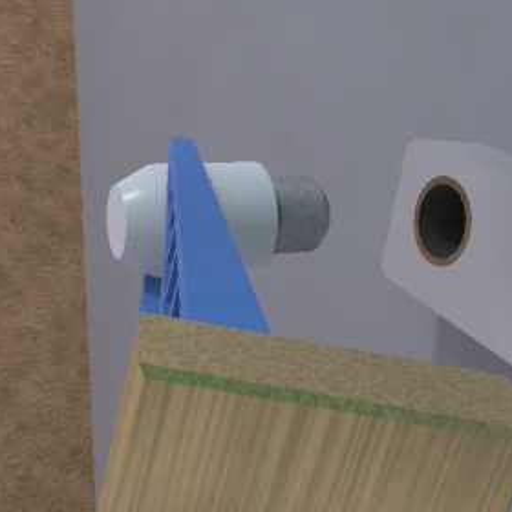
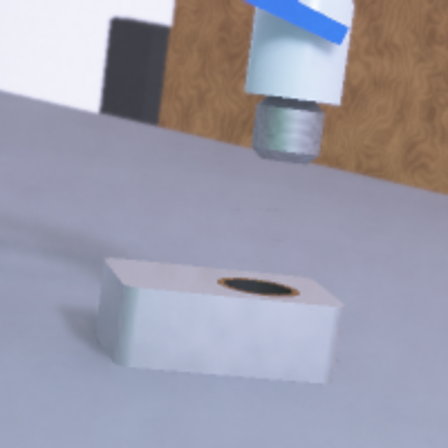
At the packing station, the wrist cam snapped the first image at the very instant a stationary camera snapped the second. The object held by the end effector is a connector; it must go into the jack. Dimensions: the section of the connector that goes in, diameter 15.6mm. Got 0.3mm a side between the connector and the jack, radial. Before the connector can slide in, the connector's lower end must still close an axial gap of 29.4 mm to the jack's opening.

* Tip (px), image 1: [317, 213]
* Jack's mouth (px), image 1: [441, 221]
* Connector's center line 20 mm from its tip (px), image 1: [226, 217]
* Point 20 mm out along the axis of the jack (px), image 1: [360, 217]
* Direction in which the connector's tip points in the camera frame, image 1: [0.95, -0.03, 0.31]
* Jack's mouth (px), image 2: [258, 287]
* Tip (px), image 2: [283, 161]
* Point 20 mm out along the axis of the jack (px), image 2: [271, 201]
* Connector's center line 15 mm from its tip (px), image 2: [292, 94]
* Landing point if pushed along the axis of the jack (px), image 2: [264, 287]
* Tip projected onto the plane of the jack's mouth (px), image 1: [437, 218]

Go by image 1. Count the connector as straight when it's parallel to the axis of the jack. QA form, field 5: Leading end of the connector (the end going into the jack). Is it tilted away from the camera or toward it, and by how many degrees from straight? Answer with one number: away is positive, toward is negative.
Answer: -2°

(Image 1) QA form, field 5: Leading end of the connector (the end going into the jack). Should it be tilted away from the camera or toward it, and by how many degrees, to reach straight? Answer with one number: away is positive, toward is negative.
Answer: 2°

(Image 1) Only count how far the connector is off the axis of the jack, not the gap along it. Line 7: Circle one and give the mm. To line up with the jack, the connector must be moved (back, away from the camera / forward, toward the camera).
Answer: Forward, toward the camera, 1.5 mm

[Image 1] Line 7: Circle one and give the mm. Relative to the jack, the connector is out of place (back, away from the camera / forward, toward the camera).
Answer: Back, away from the camera, 1.5 mm

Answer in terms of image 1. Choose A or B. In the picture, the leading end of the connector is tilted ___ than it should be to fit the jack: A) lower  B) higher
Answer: B

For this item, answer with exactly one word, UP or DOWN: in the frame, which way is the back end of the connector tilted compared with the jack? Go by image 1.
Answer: DOWN

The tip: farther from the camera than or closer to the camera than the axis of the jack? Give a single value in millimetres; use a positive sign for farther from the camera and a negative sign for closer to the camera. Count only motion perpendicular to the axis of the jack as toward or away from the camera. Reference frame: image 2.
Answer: +0.4
